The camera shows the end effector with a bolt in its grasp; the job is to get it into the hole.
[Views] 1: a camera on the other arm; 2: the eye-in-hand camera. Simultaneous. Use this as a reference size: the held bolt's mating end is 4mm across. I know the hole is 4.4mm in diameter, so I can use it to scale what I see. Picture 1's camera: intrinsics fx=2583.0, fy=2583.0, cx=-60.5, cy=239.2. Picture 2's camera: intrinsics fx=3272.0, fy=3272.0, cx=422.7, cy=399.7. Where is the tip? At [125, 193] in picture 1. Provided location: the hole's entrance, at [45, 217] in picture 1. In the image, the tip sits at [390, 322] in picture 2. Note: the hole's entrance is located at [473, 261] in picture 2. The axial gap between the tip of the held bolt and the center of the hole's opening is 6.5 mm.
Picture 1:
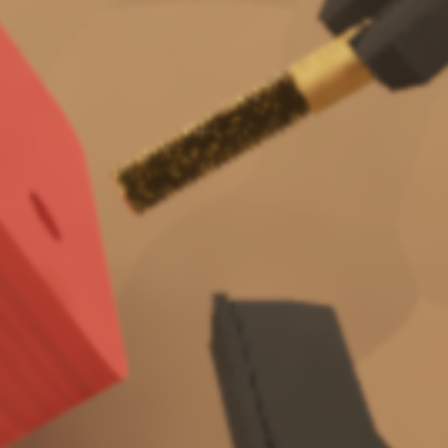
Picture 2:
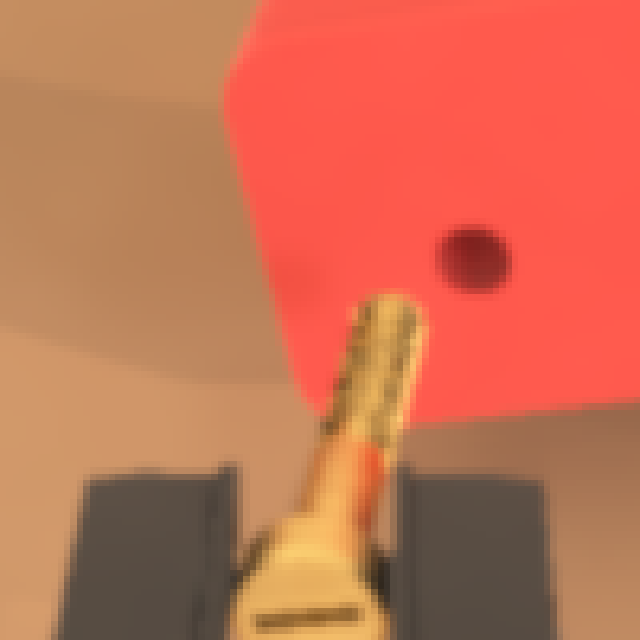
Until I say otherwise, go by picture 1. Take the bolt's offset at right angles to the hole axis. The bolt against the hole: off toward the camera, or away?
toward the camera

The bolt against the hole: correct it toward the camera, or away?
away

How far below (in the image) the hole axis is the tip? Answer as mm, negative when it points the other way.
1.5

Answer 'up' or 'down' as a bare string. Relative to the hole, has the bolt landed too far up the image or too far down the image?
down
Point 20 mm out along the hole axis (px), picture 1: [282, 76]
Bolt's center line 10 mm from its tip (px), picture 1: [246, 123]
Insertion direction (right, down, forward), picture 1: [-0.83, 0.50, 0.24]
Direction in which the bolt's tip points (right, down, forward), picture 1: [-0.84, 0.49, 0.23]
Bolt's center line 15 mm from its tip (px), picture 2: [348, 472]
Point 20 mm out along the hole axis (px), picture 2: [423, 450]
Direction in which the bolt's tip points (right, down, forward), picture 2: [0.13, -0.52, 0.85]
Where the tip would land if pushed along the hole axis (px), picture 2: [407, 265]
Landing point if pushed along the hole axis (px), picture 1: [47, 239]
